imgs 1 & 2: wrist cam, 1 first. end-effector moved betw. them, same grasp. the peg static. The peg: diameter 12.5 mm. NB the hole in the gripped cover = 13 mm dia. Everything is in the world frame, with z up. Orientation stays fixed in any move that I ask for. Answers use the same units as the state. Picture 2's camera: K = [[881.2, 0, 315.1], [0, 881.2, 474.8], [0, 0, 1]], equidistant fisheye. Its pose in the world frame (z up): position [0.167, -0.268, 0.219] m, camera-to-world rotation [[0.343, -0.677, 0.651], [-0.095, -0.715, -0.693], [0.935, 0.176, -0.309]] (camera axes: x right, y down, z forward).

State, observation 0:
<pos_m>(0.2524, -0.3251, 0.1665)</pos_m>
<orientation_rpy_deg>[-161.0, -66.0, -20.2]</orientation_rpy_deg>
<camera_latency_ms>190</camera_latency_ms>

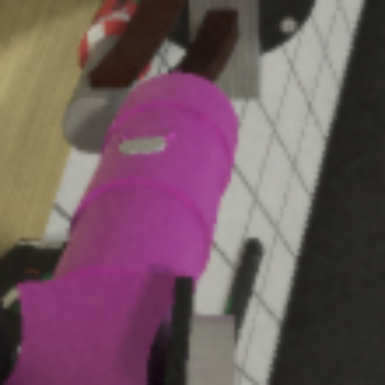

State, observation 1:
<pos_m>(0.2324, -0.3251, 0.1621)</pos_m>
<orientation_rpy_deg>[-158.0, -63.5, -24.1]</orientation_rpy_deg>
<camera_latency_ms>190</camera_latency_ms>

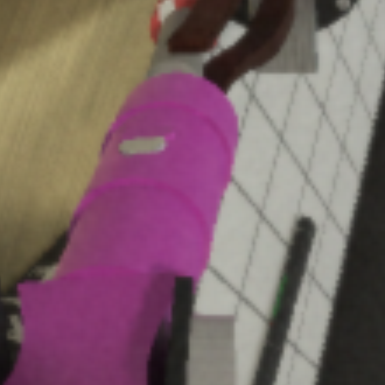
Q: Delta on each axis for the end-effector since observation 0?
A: (-0.0200, 0.0000, -0.0044)

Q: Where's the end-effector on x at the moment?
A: 0.2324 m
